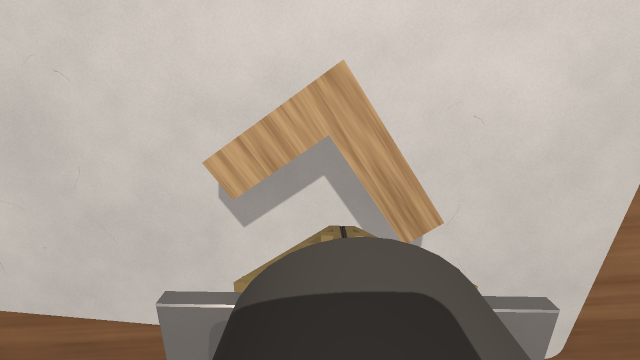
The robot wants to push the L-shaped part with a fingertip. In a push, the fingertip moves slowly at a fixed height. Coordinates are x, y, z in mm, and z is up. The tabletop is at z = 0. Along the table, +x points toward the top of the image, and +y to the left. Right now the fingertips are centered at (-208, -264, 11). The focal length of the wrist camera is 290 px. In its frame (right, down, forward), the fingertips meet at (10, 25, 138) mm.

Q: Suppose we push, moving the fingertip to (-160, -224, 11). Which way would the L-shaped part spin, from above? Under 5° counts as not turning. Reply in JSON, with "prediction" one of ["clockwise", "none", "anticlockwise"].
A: {"prediction": "clockwise"}
